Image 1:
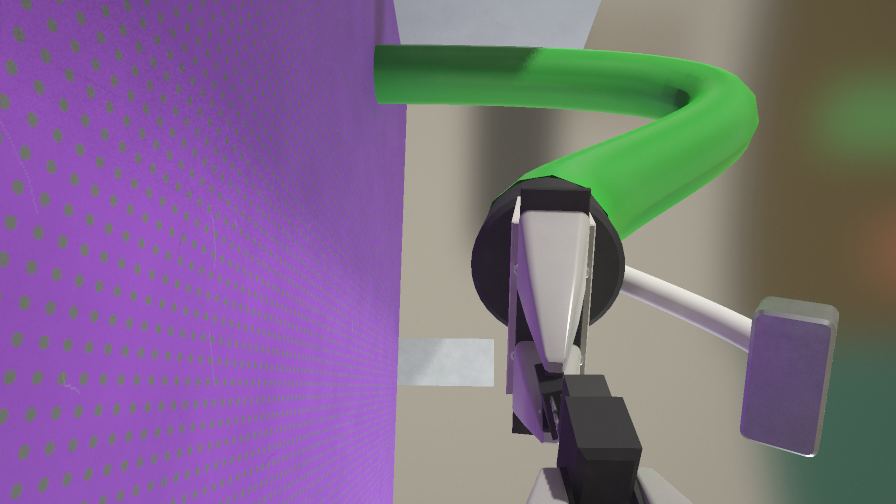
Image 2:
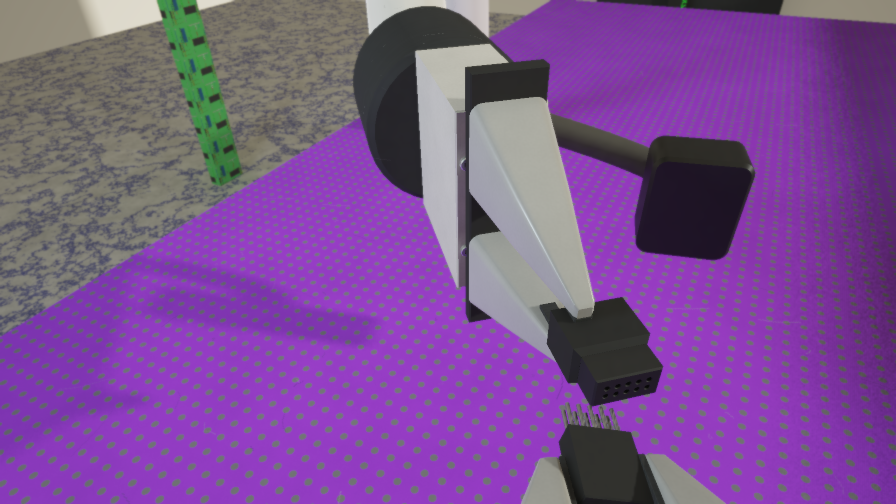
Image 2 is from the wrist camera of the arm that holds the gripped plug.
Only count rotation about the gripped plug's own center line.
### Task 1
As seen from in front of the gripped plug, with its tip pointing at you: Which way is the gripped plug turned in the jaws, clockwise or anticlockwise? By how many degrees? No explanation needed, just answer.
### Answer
anticlockwise, 14 deg
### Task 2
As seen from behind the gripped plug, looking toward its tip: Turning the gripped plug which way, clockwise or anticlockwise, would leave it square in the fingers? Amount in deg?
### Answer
anticlockwise, 14 deg
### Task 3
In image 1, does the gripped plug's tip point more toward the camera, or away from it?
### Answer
toward
